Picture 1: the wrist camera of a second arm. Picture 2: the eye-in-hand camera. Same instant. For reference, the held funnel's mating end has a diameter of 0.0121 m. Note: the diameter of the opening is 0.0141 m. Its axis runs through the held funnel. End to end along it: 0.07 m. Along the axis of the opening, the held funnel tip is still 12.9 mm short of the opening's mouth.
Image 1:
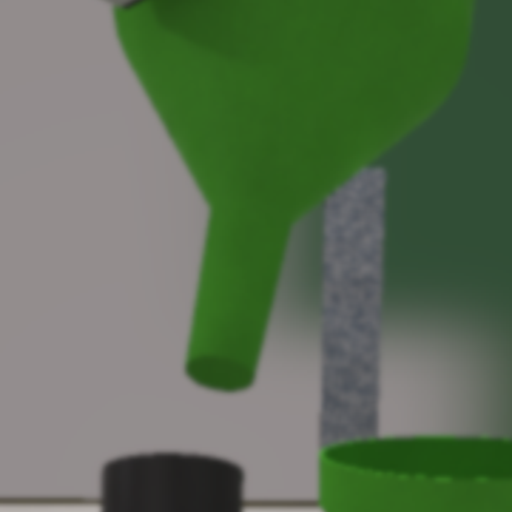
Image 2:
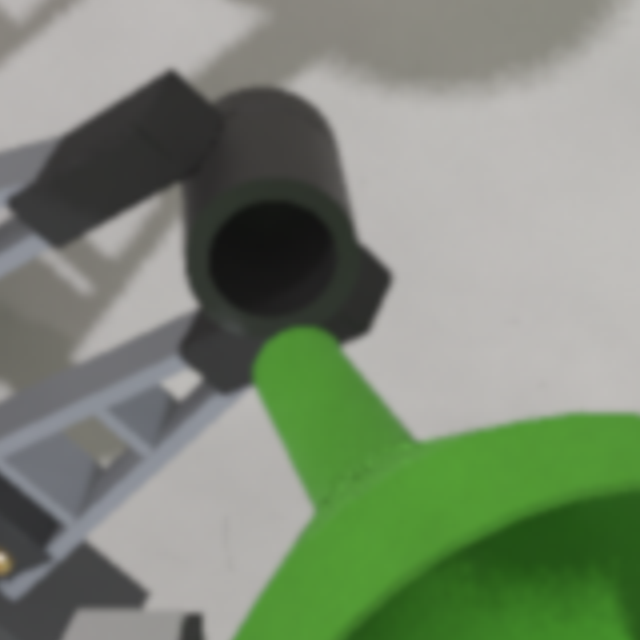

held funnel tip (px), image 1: x=219, y=374
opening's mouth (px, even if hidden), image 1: x=172, y=471
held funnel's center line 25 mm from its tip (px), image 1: x=249, y=222
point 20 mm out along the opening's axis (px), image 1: x=175, y=332
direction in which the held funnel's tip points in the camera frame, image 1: [-0.19, 0.91, -0.38]
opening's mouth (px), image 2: x=272, y=259
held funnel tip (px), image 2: x=297, y=369
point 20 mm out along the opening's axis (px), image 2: x=283, y=345
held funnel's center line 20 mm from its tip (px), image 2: x=360, y=467
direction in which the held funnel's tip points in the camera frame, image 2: [-0.36, -0.31, 0.88]
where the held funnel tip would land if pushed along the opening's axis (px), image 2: x=290, y=313
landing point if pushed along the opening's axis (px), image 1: x=218, y=466

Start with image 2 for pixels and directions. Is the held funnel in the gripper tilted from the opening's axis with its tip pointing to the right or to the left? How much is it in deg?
13° left

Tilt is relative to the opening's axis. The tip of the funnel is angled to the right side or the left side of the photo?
It is angled to the left side.

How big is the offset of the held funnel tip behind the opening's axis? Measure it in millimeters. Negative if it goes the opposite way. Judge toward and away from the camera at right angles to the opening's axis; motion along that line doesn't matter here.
+6.8

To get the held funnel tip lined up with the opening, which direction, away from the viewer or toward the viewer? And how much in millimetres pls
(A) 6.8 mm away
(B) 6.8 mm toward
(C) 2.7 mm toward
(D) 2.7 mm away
B

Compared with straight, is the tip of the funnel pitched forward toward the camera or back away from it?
The tip is pitched forward toward the camera.

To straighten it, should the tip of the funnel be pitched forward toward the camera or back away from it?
The tip should be pitched back away from the camera.

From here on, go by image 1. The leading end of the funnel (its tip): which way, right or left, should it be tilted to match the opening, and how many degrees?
Right, 10°

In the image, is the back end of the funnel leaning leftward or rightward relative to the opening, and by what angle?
Rightward, 10°
